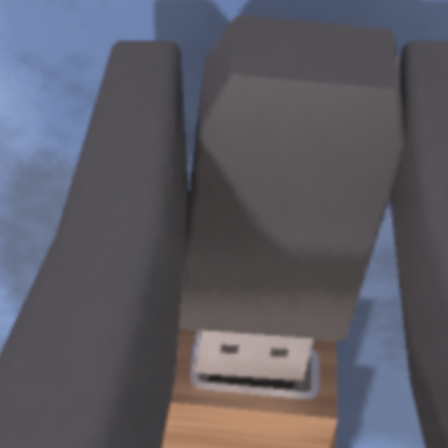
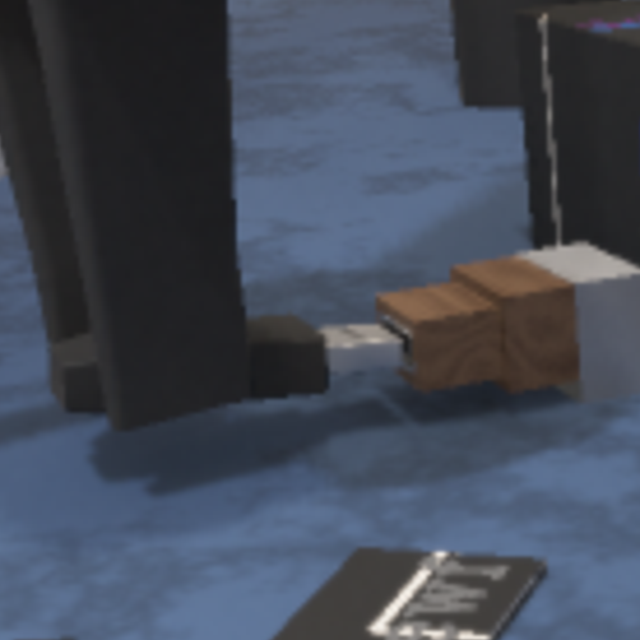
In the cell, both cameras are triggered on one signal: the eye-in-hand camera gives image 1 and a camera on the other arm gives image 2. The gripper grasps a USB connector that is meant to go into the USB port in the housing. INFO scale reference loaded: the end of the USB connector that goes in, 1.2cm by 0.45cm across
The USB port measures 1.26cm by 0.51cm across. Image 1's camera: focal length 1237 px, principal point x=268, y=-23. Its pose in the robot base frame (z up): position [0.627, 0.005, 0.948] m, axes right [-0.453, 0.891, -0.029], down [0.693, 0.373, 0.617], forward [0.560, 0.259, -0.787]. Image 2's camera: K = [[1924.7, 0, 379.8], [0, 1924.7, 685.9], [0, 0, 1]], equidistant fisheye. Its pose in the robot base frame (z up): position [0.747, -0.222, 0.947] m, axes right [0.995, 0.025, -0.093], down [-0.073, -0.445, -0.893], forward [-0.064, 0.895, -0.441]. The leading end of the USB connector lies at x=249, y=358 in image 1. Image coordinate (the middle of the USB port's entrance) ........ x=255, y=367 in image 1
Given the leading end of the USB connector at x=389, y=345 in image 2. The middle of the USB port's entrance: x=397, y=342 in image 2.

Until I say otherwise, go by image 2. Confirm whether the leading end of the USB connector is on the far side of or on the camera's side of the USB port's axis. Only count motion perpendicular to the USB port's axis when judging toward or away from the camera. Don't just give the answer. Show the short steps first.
Image 2: tip at x=389, y=345, USB port at x=397, y=342
Image 1: tip at x=249, y=358, USB port at x=255, y=367
Let g be the gap along the axis, d the offset away from image 2's camera, and s the offset downward in image 2
s ≈ 0.2 mm
In image 2 it looks 1.3 mm out along the axis: 0.96 g + 0.29 d = 1.3
In image 1 it looks -0.9 mm across the axis (right is positive): 0.91 d - 0.41 s = -0.9
Solving: g = 1.6 mm, d = -0.9 mm
Answer: Camera's side
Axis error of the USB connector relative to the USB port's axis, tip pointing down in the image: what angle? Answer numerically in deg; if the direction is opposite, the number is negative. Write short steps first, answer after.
Tip at x=389, y=345
30 mm back along its center line: x=192, y=363
If it were straight, that would be at x=193, y=382
The difference has a component of 18.4 px up in the image
At about 6.89 px/mm, that's 18.4 / 6.89 = 2.7 mm
Its back end leans asin(2.7 / 30) = 5° that way, so its tip points down in the image
Answer: 5
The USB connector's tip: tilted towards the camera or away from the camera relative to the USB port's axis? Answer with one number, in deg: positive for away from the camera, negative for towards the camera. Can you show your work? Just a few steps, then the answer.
If it were straight, the USB connector would be seen about 74° from end-on
It's seen about 72° from end-on
Its back end leans 74 - 72 = 2° towards the camera, so its tip points away from the camera
Answer: 2
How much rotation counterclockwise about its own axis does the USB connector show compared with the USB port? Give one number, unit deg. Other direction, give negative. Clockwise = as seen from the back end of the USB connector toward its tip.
2
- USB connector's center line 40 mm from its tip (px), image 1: x=298, y=128
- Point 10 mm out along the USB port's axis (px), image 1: x=266, y=312
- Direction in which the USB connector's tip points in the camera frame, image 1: [-0.12, 0.72, 0.69]
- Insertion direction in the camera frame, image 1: [-0.12, 0.78, 0.62]
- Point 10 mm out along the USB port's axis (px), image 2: x=333, y=354
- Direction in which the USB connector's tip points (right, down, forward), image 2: [0.95, -0.14, 0.29]
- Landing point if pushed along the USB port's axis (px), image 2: x=399, y=343
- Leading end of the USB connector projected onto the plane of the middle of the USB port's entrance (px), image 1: x=247, y=367
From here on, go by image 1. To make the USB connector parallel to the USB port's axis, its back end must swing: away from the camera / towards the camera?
Away
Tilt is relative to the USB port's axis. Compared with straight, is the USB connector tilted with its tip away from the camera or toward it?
It's tilted with its tip away from the camera.
